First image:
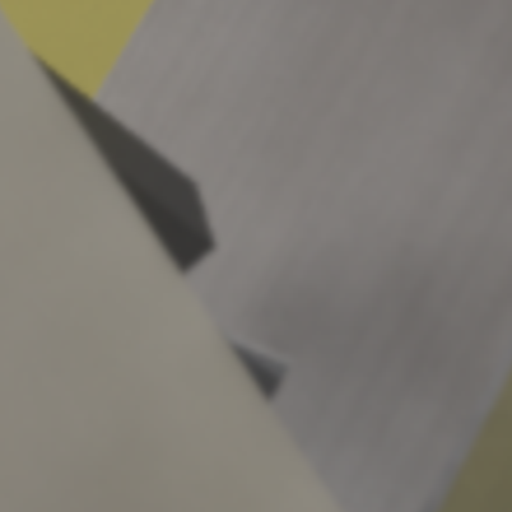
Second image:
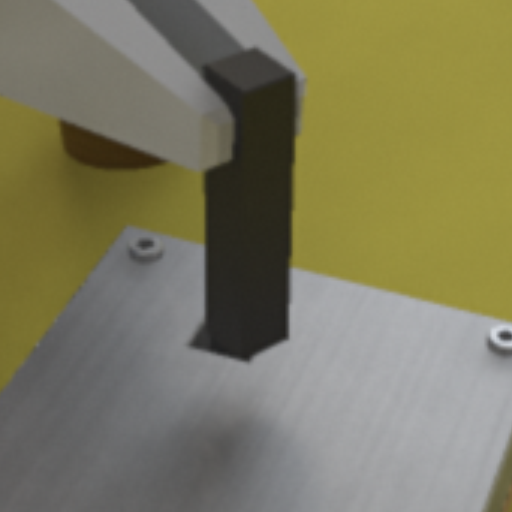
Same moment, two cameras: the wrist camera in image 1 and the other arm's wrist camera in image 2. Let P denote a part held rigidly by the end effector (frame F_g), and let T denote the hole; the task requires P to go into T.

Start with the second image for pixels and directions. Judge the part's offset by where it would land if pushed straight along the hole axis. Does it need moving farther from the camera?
Yes.

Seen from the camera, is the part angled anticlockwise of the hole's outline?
No

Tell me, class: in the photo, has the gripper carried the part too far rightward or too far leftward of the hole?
It has carried it too far rightward.

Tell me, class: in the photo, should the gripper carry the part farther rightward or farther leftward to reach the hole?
It should carry it farther leftward.

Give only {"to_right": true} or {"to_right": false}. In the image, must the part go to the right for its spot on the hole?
{"to_right": false}
